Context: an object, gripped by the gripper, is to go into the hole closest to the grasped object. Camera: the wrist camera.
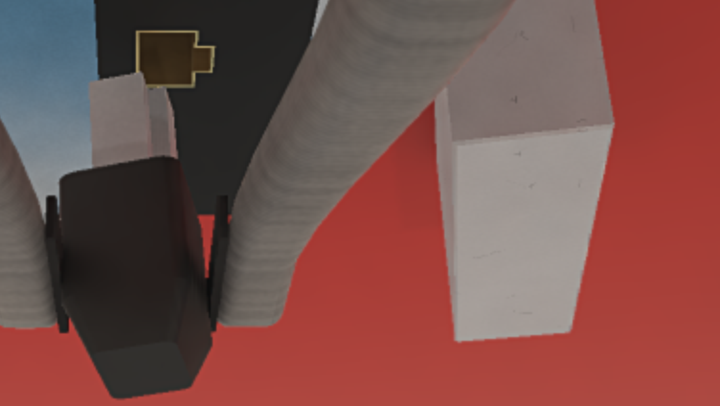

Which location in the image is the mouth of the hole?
[166, 59]

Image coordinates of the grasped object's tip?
[126, 105]

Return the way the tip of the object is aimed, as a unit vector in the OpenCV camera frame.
[-0.06, -0.85, 0.52]

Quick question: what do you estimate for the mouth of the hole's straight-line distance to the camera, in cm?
17.0 cm

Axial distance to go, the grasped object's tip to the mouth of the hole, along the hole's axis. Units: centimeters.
0.7 cm

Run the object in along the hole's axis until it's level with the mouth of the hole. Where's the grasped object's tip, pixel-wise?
[125, 58]

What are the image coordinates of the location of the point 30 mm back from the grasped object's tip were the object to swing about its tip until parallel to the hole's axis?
[126, 329]

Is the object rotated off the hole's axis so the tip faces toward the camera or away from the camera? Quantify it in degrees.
Away, 9 deg

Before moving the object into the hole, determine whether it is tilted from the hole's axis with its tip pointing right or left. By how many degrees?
Left, 3 deg

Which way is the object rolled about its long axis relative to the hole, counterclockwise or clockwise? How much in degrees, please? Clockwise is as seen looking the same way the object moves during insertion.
Counterclockwise, 12 deg

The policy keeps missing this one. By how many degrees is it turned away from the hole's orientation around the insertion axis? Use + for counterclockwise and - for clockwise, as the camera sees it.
12°

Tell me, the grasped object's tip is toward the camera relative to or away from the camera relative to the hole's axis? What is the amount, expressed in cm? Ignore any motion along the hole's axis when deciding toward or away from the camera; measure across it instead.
0.0 cm
